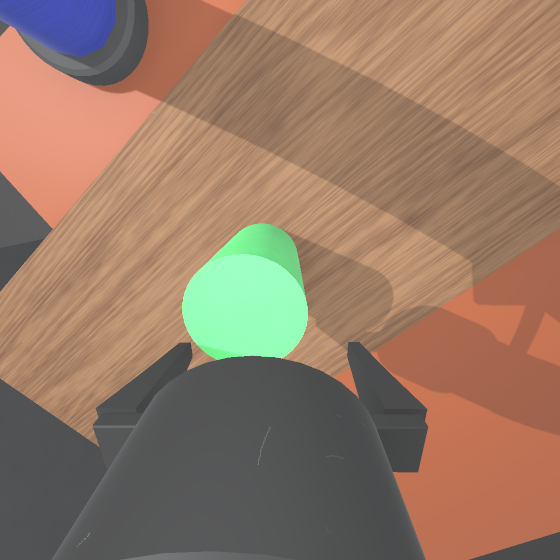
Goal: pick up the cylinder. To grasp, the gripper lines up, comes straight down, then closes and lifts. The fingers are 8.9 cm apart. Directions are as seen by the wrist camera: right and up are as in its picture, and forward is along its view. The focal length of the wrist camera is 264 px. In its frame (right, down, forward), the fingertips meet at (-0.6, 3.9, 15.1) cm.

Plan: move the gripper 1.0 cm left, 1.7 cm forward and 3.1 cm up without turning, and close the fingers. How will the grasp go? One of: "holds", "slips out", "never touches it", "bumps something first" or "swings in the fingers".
holds
